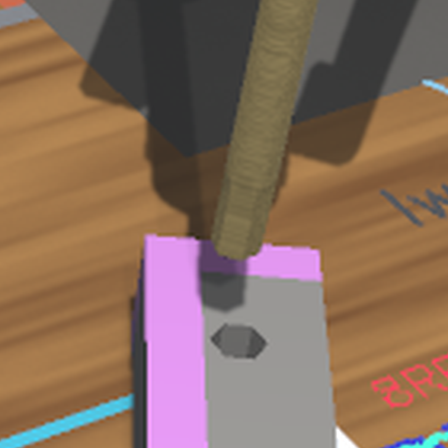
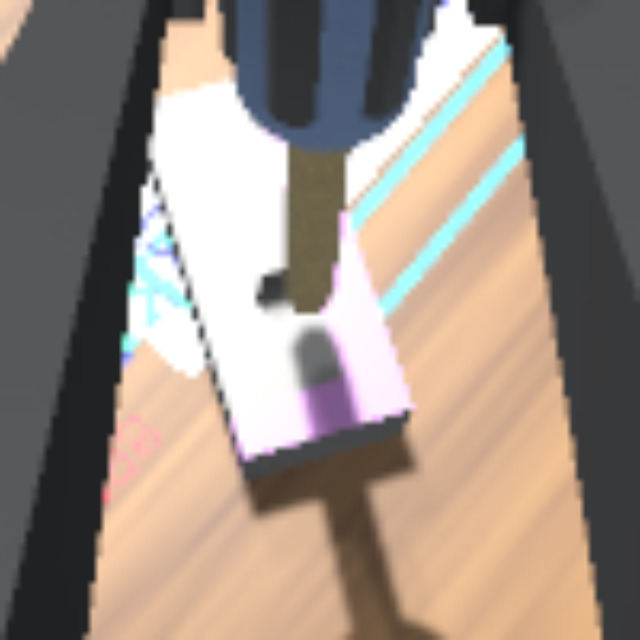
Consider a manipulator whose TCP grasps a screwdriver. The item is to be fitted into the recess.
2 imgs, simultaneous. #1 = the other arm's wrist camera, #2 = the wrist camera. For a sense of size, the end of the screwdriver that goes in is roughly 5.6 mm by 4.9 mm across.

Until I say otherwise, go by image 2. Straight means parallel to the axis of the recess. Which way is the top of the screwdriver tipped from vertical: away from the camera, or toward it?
toward
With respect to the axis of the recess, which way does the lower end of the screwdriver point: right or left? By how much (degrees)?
right, 1 degree
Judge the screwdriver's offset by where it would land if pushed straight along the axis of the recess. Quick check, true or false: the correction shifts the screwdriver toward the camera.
False
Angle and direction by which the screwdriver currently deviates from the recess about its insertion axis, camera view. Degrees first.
18° clockwise
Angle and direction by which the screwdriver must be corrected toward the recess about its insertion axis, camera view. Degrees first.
18° counterclockwise
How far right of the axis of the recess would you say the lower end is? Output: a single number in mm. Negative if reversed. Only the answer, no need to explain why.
3
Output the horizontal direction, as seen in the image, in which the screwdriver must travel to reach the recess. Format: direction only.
left
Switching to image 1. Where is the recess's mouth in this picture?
[238, 341]
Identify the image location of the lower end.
[234, 248]
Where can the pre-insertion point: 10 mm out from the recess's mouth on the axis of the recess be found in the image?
[252, 271]
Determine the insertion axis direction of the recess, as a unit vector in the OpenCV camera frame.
[-0.05, 0.73, 0.68]
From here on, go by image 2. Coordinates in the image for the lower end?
[309, 293]
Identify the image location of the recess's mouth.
[281, 293]
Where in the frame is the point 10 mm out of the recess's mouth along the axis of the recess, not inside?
[283, 268]
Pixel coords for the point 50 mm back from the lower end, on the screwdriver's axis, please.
[318, 160]
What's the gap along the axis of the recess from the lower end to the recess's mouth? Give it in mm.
10 mm
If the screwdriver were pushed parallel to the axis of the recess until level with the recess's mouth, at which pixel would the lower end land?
[306, 318]
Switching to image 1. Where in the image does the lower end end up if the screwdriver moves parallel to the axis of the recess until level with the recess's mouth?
[221, 318]
